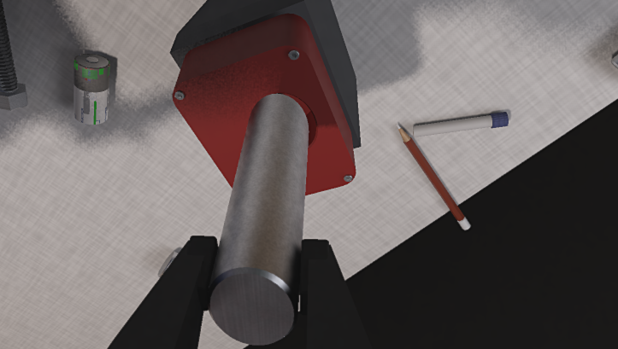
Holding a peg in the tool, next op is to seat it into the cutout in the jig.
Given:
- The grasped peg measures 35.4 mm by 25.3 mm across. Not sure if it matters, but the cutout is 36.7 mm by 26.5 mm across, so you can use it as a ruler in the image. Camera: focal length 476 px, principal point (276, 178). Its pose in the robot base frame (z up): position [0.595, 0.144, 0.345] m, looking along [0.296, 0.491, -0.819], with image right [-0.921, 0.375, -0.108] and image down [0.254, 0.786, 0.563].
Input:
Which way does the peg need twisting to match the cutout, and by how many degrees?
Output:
Counterclockwise, 21°

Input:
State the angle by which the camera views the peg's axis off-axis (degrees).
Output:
34°

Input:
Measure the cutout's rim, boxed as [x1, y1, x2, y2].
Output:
[258, 94, 316, 152]

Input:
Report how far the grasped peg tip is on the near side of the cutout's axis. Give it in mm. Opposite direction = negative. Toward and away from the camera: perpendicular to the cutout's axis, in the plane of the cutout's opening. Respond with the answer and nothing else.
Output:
18.0

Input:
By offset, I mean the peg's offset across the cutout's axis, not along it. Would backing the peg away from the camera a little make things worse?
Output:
No

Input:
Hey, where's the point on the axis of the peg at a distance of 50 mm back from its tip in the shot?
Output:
(266, 212)

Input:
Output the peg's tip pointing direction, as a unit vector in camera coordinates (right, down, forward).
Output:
[0.08, -0.64, 0.77]

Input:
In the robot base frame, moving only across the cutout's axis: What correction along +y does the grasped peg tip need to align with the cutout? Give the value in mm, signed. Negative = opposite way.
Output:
17.7

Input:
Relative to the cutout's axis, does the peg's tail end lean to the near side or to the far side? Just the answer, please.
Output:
near side

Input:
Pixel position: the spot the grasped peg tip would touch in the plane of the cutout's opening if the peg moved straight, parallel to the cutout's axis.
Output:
(280, 93)

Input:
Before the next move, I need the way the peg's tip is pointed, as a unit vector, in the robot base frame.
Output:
[-0.01, -0.09, -1.00]

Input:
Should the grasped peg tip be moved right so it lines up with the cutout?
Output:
yes

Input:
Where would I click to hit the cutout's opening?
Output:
(287, 124)

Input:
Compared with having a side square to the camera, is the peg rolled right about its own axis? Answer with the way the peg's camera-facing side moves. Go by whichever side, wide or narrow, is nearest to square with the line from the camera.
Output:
no

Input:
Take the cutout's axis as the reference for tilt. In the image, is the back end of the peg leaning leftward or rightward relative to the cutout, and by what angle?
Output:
Leftward, 3°

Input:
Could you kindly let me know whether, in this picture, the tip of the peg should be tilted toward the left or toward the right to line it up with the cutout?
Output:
The tip should be tilted toward the left.

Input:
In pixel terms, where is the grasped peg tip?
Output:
(278, 129)

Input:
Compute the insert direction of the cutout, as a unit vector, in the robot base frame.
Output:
[0.00, -0.19, -0.98]
